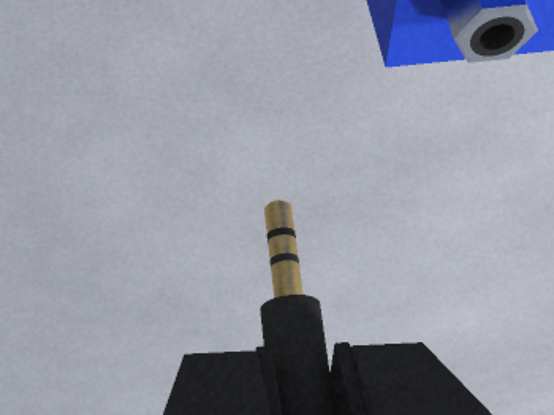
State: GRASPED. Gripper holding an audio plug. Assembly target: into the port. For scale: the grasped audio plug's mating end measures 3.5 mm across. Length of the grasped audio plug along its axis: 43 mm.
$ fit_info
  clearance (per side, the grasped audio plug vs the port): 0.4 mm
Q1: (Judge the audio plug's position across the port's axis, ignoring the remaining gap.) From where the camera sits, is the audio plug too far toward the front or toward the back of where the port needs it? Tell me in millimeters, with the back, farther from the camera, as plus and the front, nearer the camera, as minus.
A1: +5.3 mm
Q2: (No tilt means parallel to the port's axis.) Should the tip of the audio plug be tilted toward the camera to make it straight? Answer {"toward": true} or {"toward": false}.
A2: {"toward": false}
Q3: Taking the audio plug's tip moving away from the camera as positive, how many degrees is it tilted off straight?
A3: -5.6°
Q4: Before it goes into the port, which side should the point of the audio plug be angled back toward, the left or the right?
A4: It should be angled back toward the left.
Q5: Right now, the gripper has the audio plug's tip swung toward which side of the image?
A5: Right
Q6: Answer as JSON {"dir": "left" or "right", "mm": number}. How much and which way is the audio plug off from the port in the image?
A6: {"dir": "left", "mm": 30.9}
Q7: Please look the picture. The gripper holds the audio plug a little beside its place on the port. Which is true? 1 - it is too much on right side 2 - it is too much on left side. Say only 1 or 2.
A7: 2
